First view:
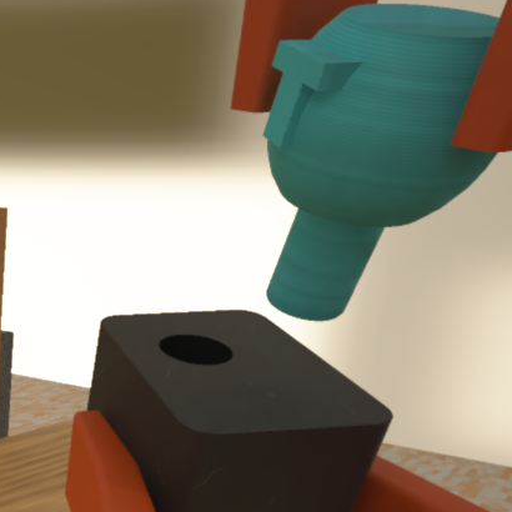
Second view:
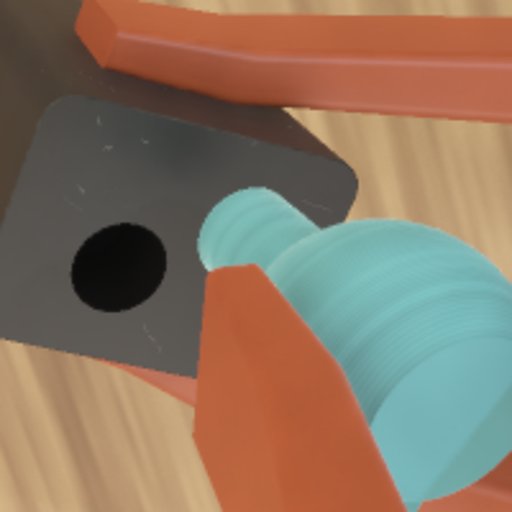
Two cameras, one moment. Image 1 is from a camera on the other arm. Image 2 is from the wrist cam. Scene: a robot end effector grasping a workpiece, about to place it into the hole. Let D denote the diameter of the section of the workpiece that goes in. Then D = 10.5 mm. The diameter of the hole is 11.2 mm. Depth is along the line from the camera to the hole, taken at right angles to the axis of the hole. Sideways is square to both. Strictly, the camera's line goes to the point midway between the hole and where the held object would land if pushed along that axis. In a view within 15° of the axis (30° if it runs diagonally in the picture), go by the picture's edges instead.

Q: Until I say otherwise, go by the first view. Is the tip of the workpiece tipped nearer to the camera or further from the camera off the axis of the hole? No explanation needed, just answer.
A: Further
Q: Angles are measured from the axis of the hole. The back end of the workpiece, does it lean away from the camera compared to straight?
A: No
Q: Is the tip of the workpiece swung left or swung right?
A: It's swung left.
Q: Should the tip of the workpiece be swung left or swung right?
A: It should be swung right.
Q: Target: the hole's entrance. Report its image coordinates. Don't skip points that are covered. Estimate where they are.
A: [195, 349]
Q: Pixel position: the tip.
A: [303, 302]
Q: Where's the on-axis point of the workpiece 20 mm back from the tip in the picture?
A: [363, 163]
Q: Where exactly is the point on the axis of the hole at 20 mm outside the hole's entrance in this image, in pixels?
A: [225, 223]
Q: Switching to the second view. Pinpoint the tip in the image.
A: [242, 231]
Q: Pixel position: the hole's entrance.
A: [119, 268]
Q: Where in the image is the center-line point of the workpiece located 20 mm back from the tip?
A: [348, 327]
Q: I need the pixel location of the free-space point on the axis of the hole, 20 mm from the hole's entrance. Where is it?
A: [175, 353]
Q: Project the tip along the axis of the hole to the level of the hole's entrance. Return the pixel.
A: [209, 194]
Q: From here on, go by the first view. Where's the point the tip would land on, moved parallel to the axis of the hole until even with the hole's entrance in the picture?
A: [283, 365]
